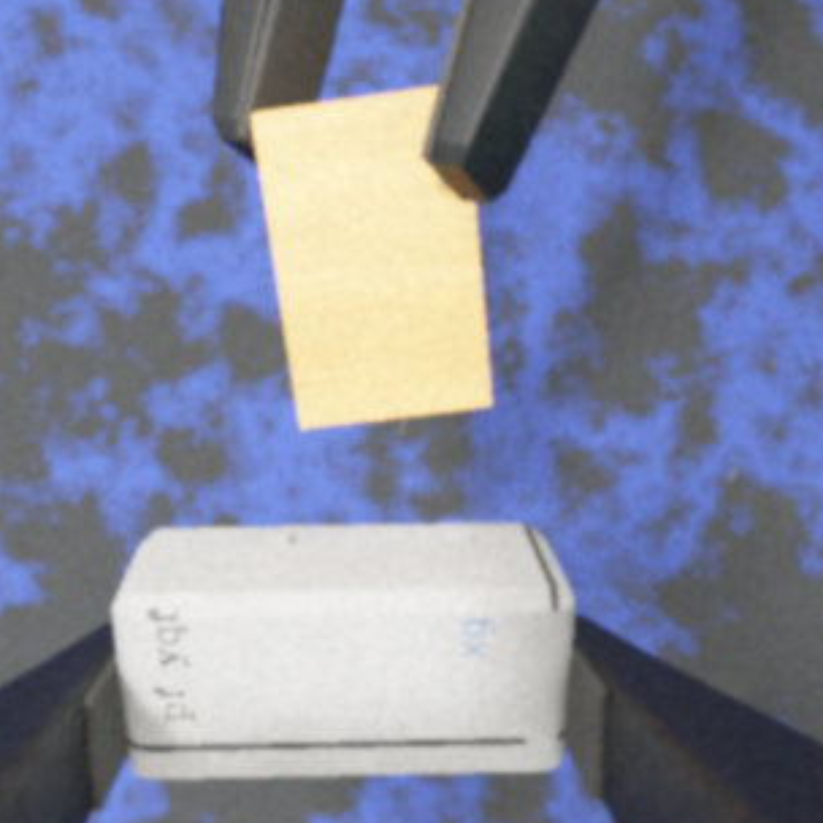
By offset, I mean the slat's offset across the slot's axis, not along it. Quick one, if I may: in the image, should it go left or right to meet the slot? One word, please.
left

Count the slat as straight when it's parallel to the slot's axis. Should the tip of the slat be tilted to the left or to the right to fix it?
The tip should be tilted to the left.
